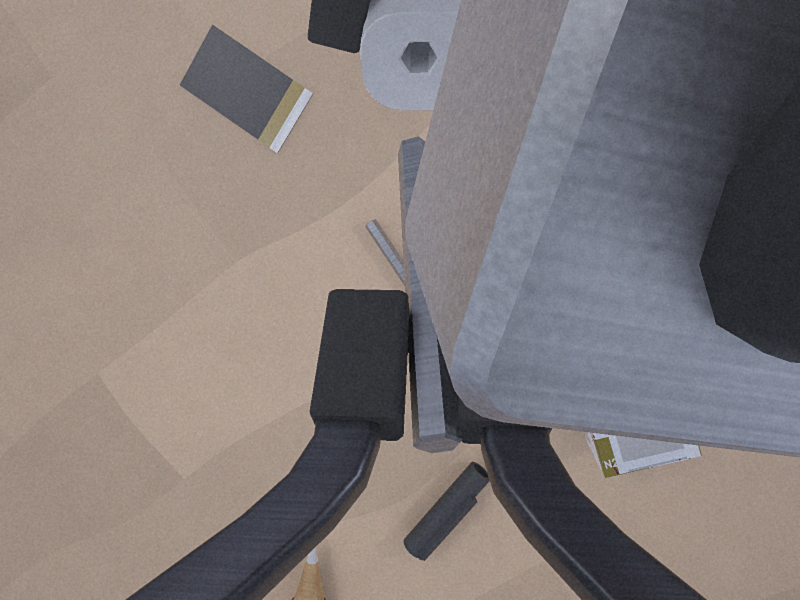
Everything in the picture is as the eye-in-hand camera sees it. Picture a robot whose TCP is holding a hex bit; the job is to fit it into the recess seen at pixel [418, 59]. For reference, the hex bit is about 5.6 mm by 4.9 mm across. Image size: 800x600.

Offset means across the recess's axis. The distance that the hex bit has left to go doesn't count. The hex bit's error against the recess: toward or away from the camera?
Away
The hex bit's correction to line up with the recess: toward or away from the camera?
Toward
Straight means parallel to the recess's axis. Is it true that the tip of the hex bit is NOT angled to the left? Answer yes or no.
no
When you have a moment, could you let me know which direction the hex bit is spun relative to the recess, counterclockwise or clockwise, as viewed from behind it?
Counterclockwise
